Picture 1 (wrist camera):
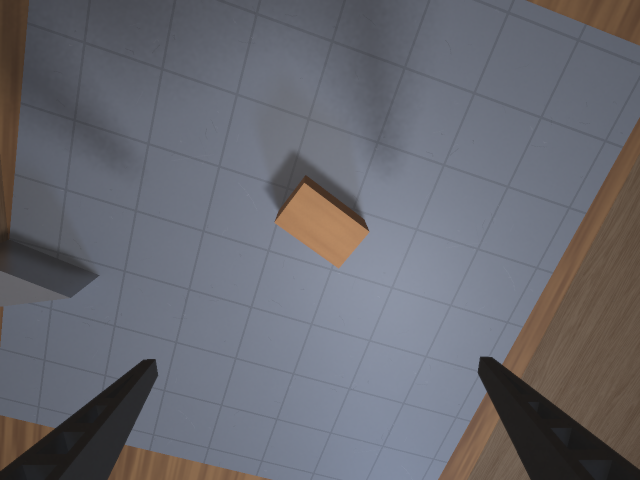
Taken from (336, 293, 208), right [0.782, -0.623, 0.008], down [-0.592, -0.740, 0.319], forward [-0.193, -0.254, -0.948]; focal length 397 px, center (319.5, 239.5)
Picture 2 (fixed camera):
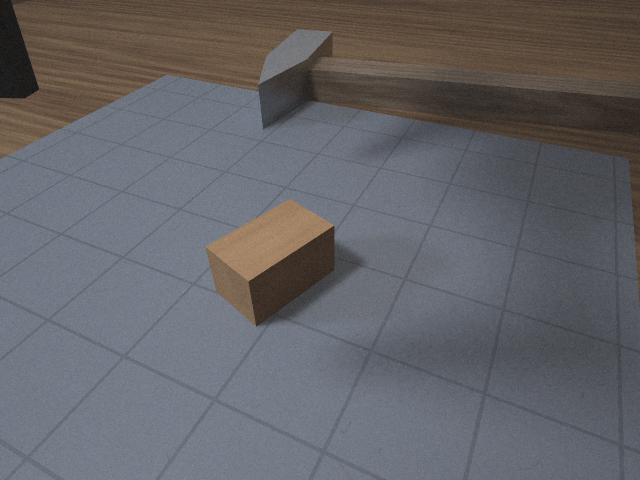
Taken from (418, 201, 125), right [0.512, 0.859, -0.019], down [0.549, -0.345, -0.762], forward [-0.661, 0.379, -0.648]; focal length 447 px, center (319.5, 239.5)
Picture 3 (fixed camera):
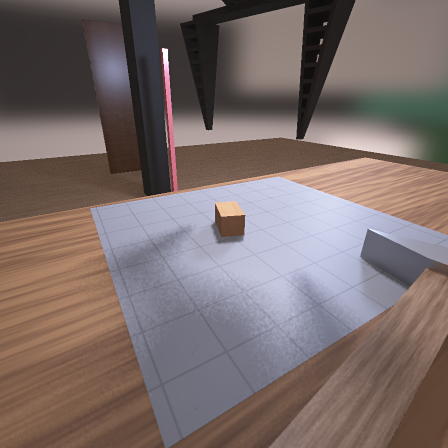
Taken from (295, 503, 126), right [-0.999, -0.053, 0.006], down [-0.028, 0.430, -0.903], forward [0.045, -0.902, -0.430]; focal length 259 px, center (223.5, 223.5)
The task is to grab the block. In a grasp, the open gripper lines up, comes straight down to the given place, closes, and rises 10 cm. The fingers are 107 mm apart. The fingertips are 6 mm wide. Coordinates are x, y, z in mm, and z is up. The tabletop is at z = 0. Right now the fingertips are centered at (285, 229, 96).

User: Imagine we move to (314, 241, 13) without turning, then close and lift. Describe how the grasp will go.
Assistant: It's held firmly, and lifts cleanly.
